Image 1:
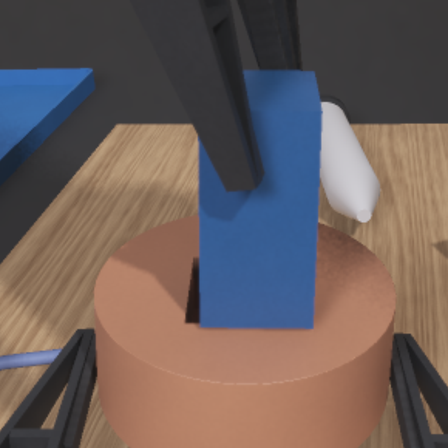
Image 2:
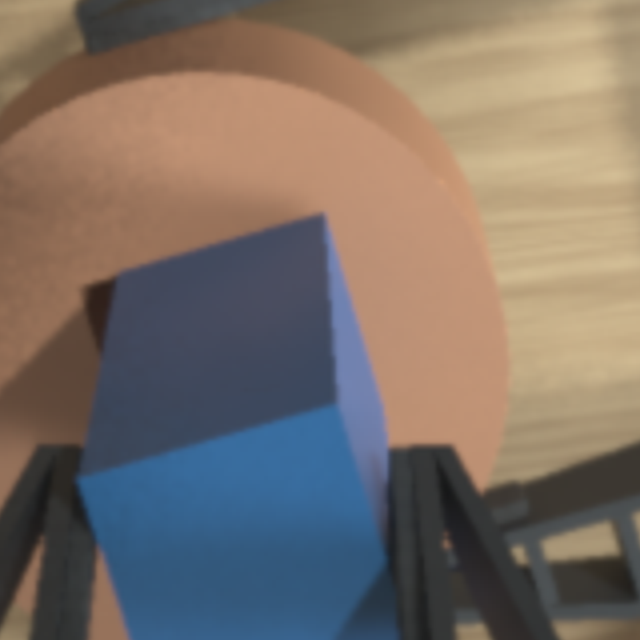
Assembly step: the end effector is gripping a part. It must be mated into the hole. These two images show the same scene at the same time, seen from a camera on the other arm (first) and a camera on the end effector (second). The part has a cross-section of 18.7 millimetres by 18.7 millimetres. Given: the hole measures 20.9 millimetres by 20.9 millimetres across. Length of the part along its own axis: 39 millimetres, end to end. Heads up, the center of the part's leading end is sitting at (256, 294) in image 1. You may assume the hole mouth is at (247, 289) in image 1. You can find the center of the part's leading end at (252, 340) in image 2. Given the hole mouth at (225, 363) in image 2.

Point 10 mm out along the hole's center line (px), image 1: (248, 239)
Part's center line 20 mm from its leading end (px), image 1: (258, 192)
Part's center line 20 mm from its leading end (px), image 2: (249, 443)
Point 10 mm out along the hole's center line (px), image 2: (220, 412)
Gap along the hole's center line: 0.9 mm
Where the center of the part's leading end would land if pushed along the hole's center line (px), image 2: (252, 336)
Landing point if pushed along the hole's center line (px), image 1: (256, 299)

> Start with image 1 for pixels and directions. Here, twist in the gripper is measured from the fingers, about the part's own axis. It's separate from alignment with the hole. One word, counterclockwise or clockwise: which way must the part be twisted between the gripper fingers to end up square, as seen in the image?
clockwise

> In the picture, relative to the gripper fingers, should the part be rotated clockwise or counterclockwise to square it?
It should be rotated clockwise.

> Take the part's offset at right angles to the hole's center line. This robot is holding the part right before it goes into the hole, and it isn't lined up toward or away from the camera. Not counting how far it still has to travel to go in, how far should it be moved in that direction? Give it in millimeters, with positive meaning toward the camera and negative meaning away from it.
-3.0 mm

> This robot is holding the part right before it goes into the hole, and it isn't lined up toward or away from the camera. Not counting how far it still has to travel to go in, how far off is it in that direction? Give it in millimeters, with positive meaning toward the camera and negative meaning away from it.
+3.0 mm

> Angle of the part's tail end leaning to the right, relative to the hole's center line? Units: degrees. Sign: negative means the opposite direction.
0

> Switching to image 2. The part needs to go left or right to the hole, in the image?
Left
